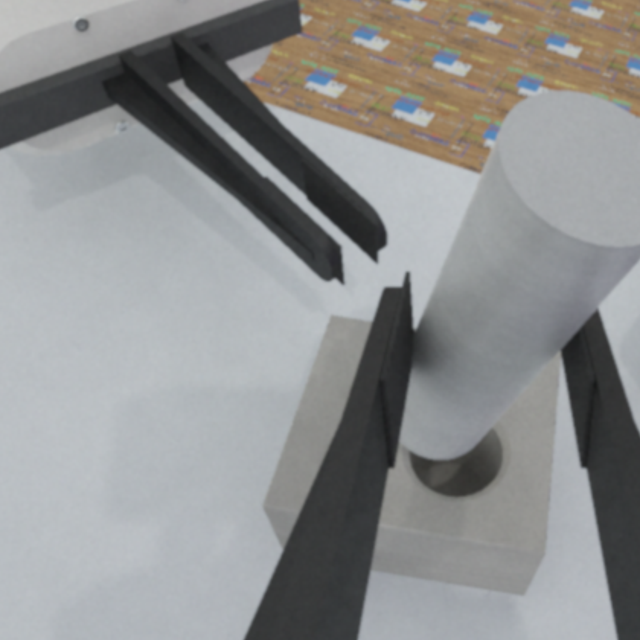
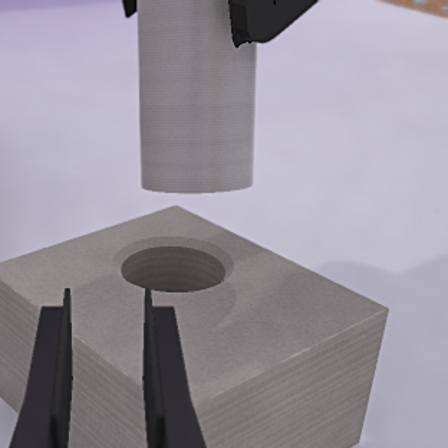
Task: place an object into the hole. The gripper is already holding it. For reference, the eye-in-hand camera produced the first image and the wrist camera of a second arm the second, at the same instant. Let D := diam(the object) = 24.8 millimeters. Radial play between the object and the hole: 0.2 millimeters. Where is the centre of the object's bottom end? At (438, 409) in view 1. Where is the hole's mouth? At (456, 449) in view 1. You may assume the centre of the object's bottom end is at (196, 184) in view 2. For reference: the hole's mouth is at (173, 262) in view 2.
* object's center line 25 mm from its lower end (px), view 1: (464, 367)
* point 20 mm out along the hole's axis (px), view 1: (461, 411)
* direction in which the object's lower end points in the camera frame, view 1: [-0.28, 0.46, 0.84]
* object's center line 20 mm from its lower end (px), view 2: (196, 89)
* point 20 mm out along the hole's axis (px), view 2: (176, 183)
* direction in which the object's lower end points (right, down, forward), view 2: [0.04, 0.94, 0.34]
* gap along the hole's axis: 21.2 mm
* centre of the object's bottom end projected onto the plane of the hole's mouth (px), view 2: (191, 269)
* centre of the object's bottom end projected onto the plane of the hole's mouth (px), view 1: (435, 449)
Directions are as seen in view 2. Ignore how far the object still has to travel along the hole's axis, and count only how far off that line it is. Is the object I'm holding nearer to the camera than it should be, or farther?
It's nearer than it should be.
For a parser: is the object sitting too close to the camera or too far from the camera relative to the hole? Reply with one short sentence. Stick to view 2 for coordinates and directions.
It is too close to the camera.
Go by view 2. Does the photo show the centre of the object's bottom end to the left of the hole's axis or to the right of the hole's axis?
right
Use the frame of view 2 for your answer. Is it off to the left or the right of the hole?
right
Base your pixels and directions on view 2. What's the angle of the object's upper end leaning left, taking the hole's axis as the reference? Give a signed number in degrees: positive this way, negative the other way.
3
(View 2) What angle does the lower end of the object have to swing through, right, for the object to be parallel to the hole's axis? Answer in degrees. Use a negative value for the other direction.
-3
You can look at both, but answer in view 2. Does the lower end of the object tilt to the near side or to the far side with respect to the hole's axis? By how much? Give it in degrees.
near side, 14°
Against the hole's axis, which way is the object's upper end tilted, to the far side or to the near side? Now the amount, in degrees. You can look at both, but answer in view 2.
far side, 14°
